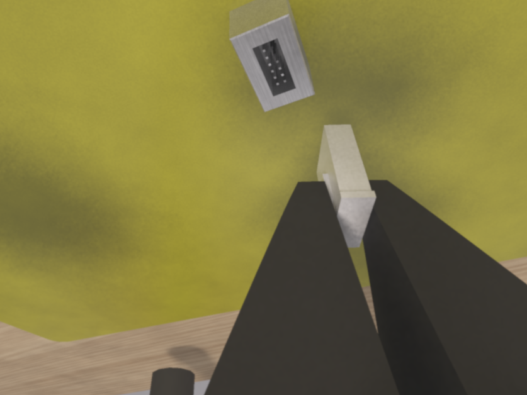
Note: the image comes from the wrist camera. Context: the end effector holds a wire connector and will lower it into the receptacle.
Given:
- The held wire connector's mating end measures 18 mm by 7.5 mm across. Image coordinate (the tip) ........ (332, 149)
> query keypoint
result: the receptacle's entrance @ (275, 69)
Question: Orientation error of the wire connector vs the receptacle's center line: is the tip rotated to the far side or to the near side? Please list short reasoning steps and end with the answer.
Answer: Tip at (332, 149)
20 mm back along its center line: (344, 197)
If it were straight, that would be at (343, 201)
The difference has a component of 3.8 px to the near side
At about 2.25 px/mm, that's 3.8 / 2.25 = 1.7 mm
Its back end leans asin(1.7 / 20) = 5° that way, so its tip points to the far side
Answer: far side

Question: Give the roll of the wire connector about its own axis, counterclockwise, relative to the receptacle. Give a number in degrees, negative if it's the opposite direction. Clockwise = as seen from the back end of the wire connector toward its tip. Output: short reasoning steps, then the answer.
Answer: Across its tip, its midline runs from (319, 149) to (344, 148)
Matched to the receptacle, that would run from (320, 153) to (344, 145)
So it's rolled about 22° clockwise
Answer: -22

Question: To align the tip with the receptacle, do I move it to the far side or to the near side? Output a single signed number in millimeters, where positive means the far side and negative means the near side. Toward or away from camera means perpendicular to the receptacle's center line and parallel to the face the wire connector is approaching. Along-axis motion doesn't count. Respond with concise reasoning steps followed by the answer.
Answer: Tip at (332, 149), receptacle at (275, 69)
Gap along the axis ≈ 22.7 mm
Pushed straight in, it lands at (322, 101)
Its miss has a component of 42.1 px to the far side
Scale that way ≈ 2.62 px/mm
Offset = 42.1 / 2.62 = 16.1 mm
Answer: -16.1

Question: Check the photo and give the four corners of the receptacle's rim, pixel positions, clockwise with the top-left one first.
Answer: (252, 48), (277, 38), (296, 88), (273, 96)

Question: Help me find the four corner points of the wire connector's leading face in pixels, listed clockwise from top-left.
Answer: (323, 124), (350, 123), (340, 171), (316, 171)

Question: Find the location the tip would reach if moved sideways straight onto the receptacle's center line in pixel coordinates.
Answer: (280, 117)

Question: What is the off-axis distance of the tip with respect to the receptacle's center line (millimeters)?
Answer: 20.6
